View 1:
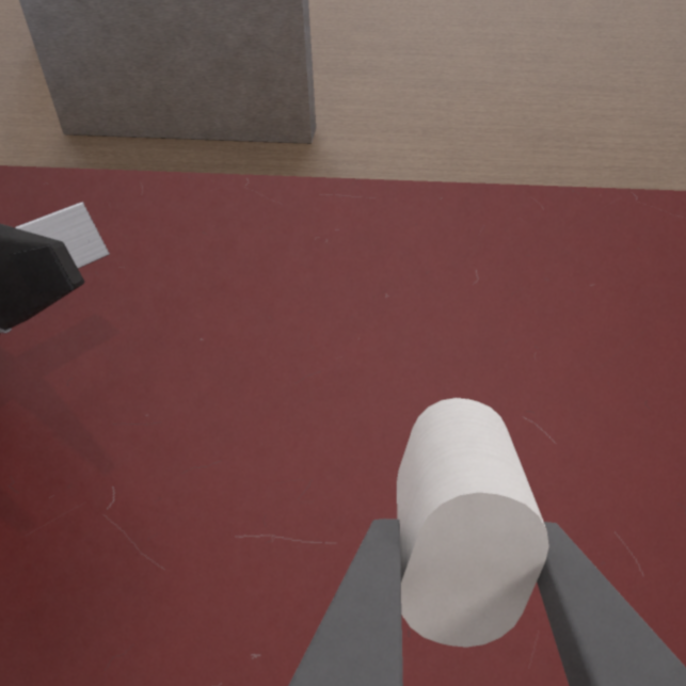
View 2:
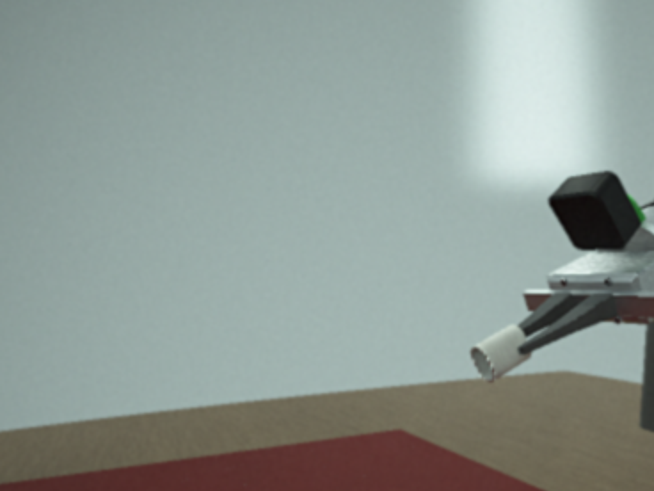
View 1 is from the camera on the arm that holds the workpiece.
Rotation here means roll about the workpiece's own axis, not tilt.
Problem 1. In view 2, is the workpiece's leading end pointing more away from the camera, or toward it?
Toward

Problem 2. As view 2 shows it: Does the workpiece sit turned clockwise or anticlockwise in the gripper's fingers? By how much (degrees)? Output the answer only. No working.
Anticlockwise, 15°

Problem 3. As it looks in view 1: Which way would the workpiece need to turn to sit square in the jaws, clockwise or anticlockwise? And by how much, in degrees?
Anticlockwise, 15°
